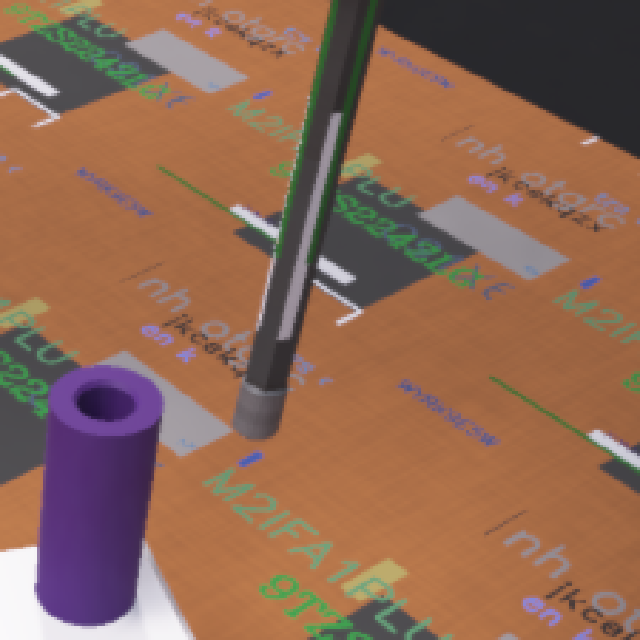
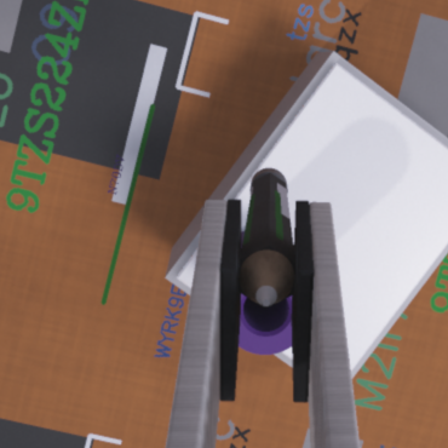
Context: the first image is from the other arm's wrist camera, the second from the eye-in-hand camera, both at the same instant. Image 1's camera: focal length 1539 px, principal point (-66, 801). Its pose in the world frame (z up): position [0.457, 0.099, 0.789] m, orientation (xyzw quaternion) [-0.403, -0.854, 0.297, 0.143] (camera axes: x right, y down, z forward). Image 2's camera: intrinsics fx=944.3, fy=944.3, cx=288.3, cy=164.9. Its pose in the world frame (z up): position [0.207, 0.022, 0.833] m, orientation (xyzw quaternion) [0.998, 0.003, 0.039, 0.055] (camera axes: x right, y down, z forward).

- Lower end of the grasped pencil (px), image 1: (254, 429)
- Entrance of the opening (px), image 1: (106, 400)
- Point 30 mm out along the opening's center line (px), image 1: (120, 276)
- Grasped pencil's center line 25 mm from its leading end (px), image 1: (280, 319)
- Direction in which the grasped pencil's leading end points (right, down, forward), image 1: [-0.04, 0.65, 0.75]
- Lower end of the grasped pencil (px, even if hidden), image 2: (268, 185)
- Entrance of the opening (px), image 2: (266, 310)
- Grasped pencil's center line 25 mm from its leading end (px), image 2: (268, 199)
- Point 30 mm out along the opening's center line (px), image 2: (273, 343)
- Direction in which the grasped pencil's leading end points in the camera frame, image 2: [-0.02, -0.11, 0.99]
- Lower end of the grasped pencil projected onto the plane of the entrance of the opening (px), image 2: (266, 180)
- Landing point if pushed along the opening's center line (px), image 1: (246, 467)

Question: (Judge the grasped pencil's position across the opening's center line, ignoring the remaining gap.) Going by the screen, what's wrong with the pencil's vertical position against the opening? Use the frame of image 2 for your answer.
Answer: It's high

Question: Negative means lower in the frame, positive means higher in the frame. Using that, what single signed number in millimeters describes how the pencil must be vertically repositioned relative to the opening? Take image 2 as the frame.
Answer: -35.1 mm
